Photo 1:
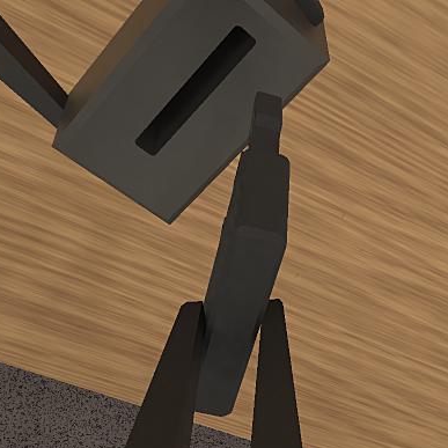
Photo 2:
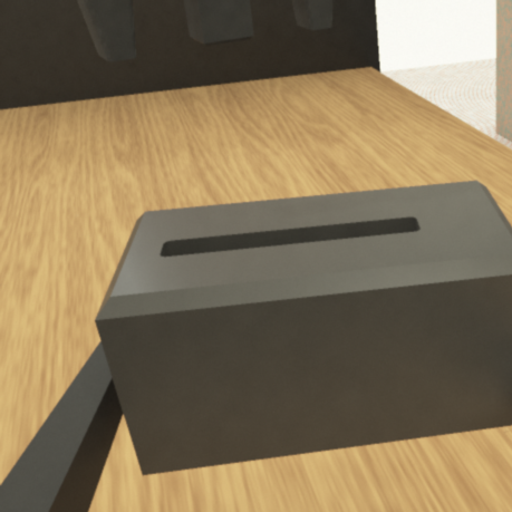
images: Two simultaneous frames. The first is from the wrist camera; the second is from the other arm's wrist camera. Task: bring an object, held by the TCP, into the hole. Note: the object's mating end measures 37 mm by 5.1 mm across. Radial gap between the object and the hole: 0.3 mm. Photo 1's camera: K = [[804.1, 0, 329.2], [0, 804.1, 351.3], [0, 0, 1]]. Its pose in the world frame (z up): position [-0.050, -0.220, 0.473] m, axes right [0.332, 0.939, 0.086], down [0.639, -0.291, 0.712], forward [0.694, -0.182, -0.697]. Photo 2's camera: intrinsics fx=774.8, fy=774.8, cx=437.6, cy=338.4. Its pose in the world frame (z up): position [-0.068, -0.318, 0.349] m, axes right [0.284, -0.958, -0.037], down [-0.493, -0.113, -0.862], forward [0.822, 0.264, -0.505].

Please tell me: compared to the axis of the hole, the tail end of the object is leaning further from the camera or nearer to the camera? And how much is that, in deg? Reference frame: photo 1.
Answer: 0 deg
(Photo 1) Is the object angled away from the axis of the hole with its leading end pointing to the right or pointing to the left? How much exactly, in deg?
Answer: Right, 4 deg
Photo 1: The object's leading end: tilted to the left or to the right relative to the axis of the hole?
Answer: Right
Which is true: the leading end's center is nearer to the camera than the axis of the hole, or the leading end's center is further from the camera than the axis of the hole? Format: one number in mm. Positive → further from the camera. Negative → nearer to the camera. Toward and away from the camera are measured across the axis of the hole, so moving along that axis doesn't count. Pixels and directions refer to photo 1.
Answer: 1.6
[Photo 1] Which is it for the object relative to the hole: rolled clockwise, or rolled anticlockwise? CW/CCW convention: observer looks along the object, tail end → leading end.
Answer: Anticlockwise
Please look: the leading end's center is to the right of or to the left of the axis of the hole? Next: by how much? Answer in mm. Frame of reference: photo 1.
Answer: Right, 12.8 mm
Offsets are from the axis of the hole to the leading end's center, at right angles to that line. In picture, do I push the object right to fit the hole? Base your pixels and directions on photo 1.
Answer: No
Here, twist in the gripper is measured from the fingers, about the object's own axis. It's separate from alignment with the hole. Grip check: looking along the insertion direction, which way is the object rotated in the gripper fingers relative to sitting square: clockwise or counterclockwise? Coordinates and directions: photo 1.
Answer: Clockwise
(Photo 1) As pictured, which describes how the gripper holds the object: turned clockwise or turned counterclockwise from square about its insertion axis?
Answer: It's held turned clockwise from square.
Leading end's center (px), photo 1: [250, 168]
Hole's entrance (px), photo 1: [193, 94]
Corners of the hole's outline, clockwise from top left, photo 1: [237, 23], [258, 41], [153, 157], [133, 142]
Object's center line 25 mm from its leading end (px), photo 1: [242, 240]
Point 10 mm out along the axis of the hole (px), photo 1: [190, 116]
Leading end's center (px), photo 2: [222, 39]
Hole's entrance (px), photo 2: [292, 236]
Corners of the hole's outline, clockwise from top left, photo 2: [164, 241], [415, 216], [421, 231], [158, 257]
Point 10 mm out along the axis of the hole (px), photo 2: [283, 170]
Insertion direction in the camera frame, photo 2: [0.04, 0.85, 0.52]
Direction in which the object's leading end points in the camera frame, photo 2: [0.00, 0.83, 0.56]
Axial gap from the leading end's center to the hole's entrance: 26.0 mm
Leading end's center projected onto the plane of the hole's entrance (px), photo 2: [252, 212]
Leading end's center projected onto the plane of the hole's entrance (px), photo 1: [249, 106]
